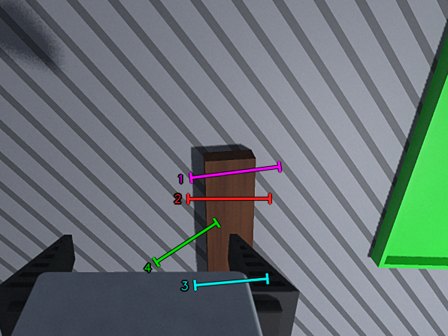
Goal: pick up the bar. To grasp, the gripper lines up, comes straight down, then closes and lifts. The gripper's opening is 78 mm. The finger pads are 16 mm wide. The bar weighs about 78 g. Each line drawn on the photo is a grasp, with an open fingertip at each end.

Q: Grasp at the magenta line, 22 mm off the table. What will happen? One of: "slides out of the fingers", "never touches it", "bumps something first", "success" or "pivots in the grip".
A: never touches it
